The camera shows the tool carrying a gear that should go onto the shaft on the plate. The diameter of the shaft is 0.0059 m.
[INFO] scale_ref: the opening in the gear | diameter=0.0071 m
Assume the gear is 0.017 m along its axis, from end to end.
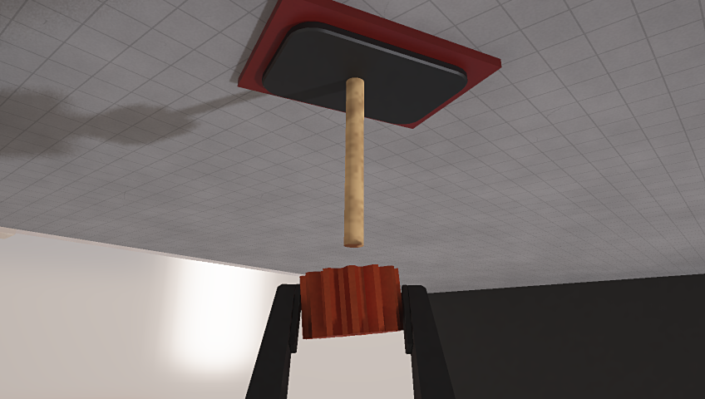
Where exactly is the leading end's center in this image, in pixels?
[349, 273]
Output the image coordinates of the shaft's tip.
[353, 245]
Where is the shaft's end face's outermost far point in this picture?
[353, 247]
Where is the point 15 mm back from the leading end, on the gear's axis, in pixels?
[353, 326]
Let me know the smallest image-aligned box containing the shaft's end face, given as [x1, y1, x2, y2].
[343, 243, 363, 247]
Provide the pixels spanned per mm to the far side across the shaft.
0.7
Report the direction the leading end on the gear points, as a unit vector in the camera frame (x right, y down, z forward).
[-0.09, -0.95, 0.30]
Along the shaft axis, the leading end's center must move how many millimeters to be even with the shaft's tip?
8 mm
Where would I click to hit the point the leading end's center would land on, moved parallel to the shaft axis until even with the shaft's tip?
[349, 246]
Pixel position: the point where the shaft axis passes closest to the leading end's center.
[353, 273]
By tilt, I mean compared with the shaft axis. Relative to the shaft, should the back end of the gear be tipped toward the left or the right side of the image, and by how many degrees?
Toward the left side, 5 degrees
